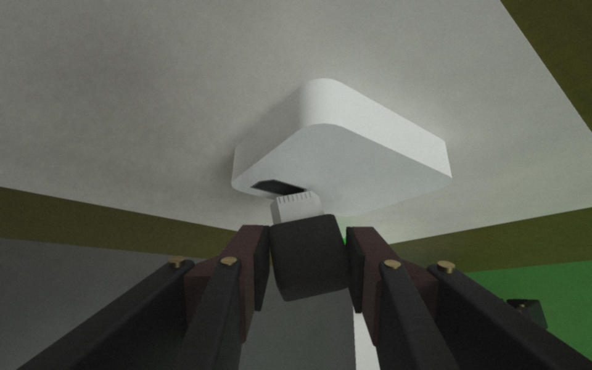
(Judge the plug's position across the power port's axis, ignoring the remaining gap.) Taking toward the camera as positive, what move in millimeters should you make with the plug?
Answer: 2.9 mm
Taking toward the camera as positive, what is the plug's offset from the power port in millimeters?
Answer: -2.9 mm
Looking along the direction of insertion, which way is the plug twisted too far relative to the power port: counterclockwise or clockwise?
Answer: counterclockwise
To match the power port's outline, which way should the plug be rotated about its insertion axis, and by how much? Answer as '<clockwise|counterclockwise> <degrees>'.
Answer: clockwise 36
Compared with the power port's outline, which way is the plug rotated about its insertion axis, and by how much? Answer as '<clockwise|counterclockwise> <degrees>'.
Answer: counterclockwise 36
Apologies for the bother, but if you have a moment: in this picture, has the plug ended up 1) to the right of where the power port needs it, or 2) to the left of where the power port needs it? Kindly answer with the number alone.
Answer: 1
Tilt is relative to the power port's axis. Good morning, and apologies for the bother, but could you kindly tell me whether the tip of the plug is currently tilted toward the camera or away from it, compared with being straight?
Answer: Away
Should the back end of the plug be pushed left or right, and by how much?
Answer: Left, 12°
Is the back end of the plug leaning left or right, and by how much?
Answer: Right, 12°
